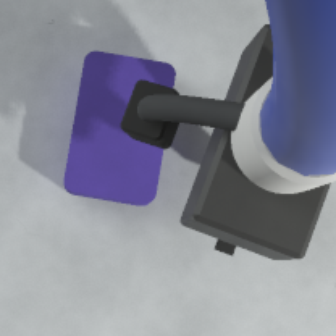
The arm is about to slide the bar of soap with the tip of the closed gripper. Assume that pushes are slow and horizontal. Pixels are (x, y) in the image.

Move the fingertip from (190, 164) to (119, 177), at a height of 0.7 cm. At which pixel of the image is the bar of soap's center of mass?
(119, 129)

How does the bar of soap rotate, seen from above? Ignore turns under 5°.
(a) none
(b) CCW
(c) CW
c
